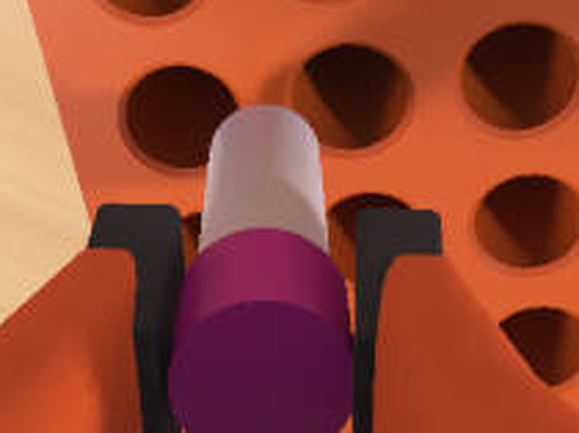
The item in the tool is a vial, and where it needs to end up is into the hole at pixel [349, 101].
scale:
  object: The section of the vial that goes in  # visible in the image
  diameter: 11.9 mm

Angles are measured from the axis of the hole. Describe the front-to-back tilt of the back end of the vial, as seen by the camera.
Leaning toward the camera
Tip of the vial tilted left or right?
Left
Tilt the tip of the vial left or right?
Right
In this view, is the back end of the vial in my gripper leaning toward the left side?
No
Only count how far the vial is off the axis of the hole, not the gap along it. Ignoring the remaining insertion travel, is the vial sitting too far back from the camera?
Yes.
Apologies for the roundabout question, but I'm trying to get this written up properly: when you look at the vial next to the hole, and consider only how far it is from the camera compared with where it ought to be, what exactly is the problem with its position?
It's too far from the camera
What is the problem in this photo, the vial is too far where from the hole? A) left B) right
A
